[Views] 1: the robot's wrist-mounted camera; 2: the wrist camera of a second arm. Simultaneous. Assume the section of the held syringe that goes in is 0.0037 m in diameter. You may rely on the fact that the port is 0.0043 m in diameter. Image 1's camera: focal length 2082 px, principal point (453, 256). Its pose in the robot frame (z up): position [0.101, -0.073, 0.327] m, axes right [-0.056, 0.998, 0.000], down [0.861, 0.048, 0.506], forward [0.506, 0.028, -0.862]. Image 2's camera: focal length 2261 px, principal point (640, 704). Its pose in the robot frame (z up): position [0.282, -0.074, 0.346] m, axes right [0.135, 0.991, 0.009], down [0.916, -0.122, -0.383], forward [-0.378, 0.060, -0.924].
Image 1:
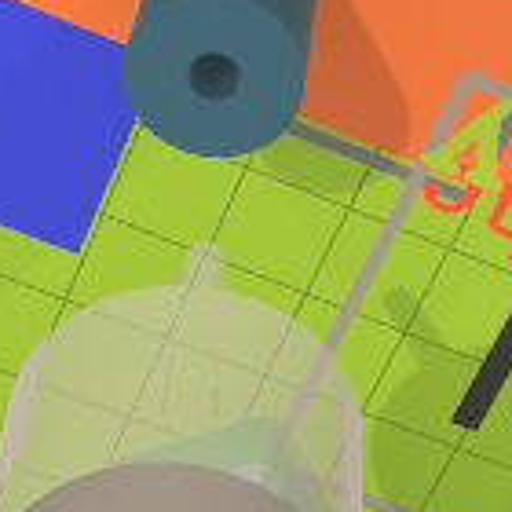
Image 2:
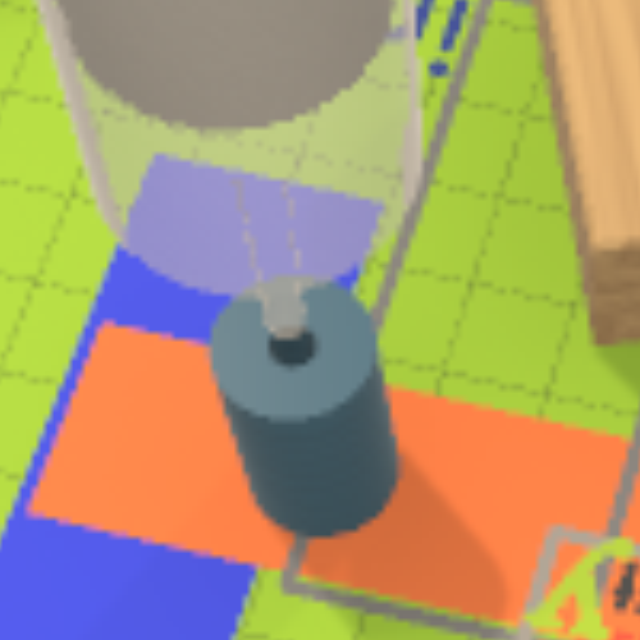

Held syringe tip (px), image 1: (206, 259)
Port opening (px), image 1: (214, 77)
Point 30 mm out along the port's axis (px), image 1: (170, 267)
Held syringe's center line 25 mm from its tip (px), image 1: (183, 458)
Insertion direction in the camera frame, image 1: [0.00, -0.51, 0.86]
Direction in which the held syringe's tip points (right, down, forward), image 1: [-0.04, -0.52, 0.85]
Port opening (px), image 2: (292, 346)
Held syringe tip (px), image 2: (285, 323)
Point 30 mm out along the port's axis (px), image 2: (239, 134)
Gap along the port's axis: 16 mm
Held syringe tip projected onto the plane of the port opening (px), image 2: (310, 421)
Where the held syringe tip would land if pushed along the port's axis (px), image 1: (225, 162)

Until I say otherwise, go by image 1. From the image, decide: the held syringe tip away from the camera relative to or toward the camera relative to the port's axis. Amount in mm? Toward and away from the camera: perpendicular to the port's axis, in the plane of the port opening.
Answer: Away, 7 mm

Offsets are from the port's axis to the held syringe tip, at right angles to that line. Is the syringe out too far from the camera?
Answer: Yes

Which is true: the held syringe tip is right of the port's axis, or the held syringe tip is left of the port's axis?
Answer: Right

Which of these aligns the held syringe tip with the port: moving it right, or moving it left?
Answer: Left

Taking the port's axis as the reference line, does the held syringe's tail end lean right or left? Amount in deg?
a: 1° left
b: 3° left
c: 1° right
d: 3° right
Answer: d

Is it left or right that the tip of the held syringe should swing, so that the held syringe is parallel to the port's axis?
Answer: Right

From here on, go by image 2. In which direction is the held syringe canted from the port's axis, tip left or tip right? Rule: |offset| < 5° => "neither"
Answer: neither
